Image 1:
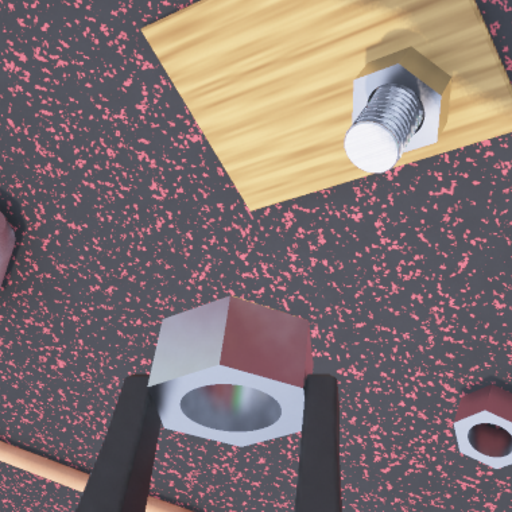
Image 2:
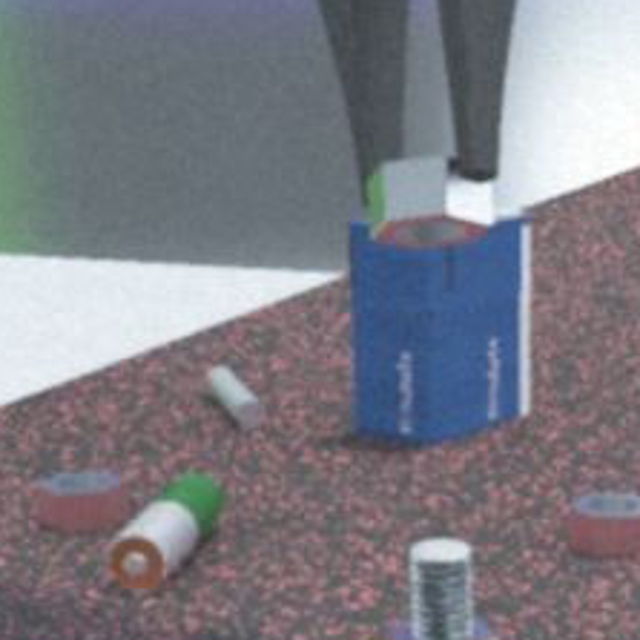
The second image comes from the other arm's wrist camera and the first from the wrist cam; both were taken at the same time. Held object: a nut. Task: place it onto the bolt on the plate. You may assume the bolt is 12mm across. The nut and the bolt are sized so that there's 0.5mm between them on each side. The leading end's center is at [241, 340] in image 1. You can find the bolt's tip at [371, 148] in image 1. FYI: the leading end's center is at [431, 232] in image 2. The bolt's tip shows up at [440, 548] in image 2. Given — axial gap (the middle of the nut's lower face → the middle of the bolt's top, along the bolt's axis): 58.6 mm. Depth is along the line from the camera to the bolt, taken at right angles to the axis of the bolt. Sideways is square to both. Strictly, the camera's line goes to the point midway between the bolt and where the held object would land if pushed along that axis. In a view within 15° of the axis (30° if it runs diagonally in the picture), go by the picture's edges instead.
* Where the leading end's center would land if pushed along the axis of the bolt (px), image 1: [371, 144]
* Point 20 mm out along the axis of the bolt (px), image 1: [336, 201]
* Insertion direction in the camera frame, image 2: [0.01, 0.92, 0.39]
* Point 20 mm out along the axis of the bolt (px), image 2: [438, 446]
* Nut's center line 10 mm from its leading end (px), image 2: [428, 175]
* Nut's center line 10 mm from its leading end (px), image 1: [231, 407]
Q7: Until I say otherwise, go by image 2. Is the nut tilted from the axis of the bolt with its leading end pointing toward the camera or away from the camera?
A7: Toward
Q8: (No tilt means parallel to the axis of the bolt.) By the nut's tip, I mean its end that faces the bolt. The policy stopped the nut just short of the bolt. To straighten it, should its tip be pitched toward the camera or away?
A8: Its tip should be pitched away from the camera.
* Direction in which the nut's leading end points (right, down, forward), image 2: [0.05, 1.00, 0.00]
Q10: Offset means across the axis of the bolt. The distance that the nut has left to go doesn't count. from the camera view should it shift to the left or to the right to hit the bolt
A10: to the right
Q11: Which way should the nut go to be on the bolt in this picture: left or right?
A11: right
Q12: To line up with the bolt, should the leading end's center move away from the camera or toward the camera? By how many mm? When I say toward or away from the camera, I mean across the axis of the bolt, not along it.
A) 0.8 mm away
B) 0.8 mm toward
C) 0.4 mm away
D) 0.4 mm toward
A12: A
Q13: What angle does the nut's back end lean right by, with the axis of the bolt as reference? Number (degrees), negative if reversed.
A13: -2
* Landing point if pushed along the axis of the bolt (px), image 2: [437, 550]
